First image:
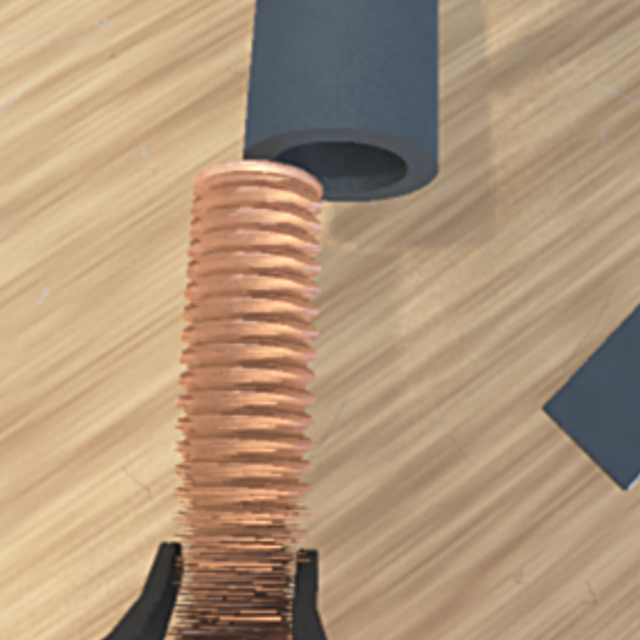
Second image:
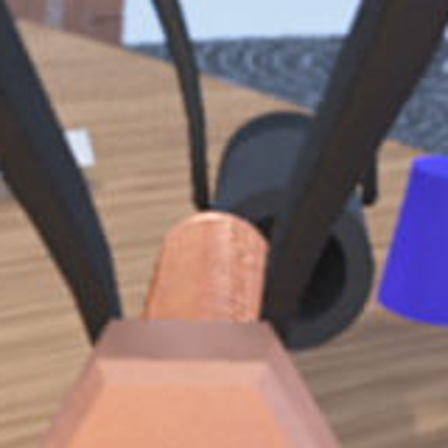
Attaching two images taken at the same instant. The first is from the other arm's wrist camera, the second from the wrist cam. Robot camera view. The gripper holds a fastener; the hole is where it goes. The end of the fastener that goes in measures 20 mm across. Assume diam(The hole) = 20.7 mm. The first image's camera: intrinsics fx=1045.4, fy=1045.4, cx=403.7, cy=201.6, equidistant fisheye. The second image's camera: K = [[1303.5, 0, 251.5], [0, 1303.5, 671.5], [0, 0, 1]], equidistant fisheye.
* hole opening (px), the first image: (340, 168)
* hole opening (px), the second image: (287, 271)
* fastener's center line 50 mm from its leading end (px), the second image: (198, 378)
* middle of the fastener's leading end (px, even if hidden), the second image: (215, 266)
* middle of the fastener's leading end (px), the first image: (258, 183)
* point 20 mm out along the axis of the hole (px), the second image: (288, 309)

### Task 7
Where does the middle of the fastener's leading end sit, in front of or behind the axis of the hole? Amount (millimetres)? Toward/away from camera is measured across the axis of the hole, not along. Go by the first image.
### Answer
in front, 1.1 mm

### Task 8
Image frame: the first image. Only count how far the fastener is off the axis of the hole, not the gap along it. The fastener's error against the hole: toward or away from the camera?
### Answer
Toward
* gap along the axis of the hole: 3.5 mm
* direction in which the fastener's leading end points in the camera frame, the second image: [0.02, -0.58, 0.82]
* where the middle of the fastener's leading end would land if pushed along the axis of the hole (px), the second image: (216, 260)
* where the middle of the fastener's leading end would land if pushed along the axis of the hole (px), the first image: (260, 161)
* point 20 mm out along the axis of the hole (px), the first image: (335, 295)
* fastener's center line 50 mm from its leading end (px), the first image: (240, 523)

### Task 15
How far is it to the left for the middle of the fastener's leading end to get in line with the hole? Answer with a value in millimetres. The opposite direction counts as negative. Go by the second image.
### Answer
-12.2

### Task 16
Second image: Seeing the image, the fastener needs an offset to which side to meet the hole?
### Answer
The right
